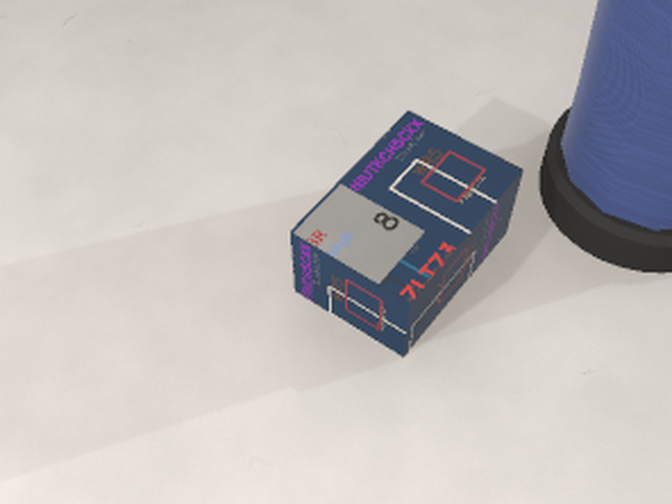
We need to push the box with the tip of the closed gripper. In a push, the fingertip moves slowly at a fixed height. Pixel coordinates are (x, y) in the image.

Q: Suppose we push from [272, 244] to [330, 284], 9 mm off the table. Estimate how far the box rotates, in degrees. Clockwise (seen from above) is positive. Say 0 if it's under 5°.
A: -25
